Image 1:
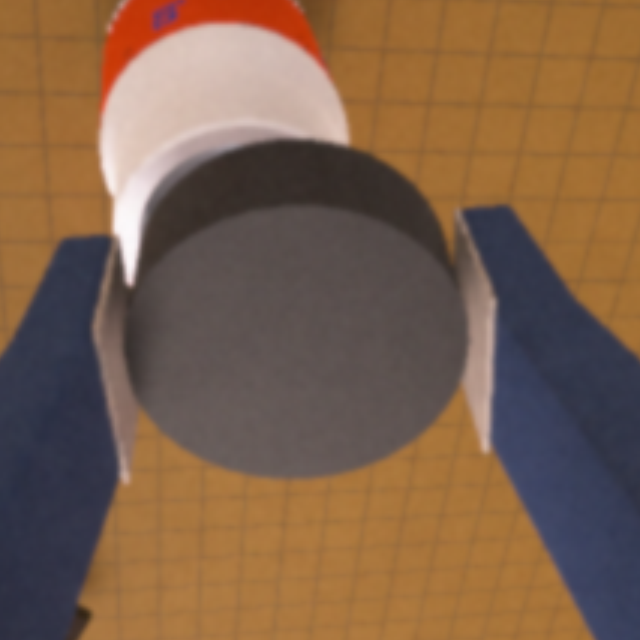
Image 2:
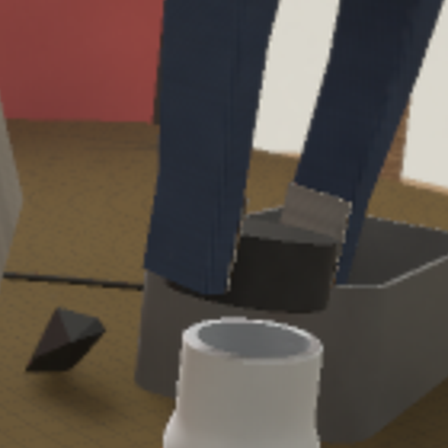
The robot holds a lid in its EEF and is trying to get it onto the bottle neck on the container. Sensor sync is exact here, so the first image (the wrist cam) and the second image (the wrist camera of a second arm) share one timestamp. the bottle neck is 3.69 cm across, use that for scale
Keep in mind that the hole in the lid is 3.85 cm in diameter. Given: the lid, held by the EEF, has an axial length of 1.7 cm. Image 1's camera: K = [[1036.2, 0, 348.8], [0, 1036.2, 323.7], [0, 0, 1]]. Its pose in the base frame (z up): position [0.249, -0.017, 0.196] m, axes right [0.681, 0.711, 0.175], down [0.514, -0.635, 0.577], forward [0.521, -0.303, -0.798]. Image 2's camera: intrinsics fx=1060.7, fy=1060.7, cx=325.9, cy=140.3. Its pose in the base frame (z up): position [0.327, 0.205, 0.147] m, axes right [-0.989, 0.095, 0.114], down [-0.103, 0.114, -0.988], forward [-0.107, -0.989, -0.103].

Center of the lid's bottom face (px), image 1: (294, 278)
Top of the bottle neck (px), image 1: (242, 237)
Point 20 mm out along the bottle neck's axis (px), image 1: (256, 315)
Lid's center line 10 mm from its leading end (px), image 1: (296, 322)
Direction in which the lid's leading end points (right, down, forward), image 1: [-0.07, -0.59, 0.80]
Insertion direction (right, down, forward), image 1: [-0.17, -0.58, 0.80]
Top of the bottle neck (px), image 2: (253, 338)
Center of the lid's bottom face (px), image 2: (245, 293)
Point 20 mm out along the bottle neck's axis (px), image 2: (261, 264)
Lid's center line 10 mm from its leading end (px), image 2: (252, 255)
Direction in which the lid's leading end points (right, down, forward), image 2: [-0.17, 0.99, 0.01]
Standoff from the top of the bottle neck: 13 mm
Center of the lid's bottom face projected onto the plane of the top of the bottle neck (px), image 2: (240, 342)
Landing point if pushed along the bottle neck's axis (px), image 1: (282, 230)
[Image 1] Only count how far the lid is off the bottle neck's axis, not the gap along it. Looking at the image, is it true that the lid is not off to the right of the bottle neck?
No
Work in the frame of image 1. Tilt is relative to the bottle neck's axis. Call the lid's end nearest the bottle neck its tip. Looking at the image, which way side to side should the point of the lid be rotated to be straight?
Left
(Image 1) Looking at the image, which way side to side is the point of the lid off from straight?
Right
